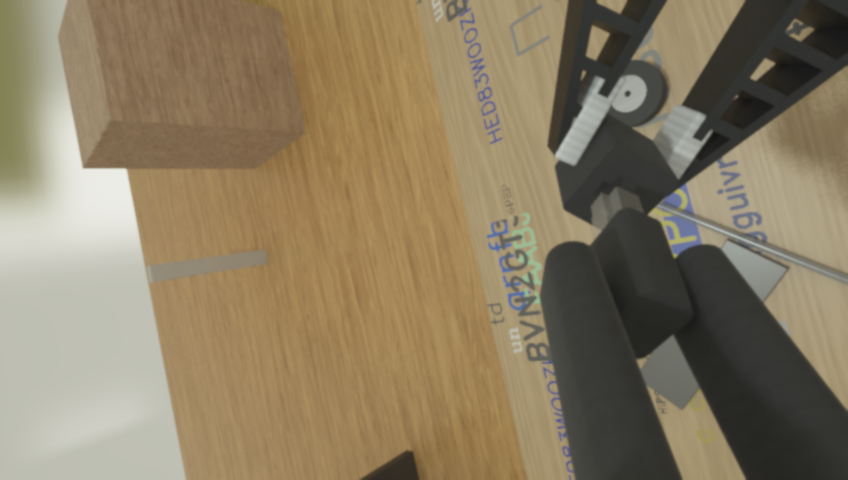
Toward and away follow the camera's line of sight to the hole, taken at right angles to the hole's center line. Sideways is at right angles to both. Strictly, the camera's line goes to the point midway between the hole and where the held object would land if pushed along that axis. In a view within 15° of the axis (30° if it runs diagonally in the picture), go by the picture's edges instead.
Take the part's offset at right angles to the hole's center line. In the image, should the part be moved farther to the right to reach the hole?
Yes
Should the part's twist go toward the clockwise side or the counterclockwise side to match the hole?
clockwise
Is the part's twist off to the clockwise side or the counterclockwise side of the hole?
counterclockwise
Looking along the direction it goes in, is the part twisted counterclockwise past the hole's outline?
Yes.
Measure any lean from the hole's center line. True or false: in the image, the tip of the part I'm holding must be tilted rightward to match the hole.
False
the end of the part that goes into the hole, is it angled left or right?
right
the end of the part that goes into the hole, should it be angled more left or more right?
left
